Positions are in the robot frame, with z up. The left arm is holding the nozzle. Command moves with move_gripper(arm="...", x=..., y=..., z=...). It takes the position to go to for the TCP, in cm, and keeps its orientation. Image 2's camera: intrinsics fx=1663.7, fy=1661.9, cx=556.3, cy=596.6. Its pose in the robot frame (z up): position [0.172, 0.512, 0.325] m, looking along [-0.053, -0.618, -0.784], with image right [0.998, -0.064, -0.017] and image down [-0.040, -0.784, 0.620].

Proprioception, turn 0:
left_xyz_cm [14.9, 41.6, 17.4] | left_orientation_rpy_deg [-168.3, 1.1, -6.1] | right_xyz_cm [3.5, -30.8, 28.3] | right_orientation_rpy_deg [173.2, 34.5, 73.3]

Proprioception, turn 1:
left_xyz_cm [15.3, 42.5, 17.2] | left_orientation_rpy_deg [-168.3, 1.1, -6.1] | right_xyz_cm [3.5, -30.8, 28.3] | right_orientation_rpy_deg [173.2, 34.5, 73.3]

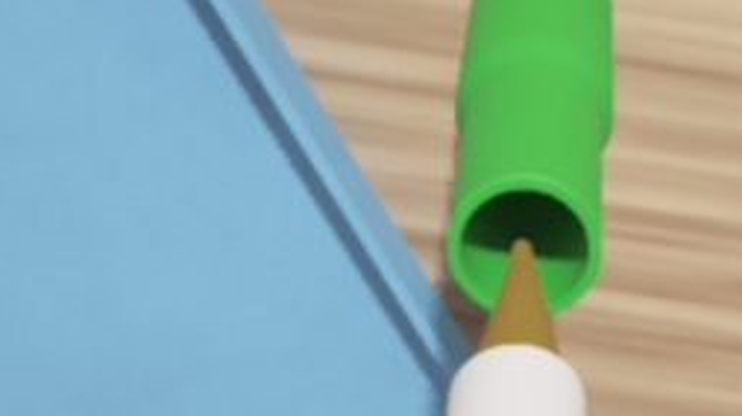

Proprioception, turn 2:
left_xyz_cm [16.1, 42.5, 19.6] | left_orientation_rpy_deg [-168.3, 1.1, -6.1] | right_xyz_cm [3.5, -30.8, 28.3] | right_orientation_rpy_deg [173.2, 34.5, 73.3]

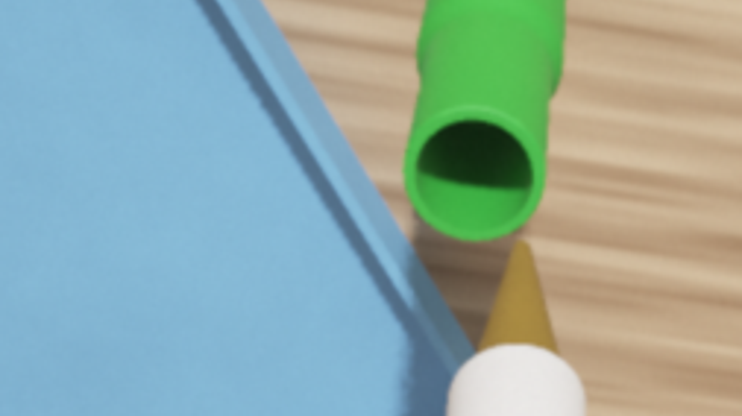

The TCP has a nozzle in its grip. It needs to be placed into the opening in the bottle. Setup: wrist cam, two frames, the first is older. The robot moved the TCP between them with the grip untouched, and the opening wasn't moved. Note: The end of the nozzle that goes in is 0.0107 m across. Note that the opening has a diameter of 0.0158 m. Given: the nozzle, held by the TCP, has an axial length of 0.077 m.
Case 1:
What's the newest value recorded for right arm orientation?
[173.2, 34.5, 73.3]
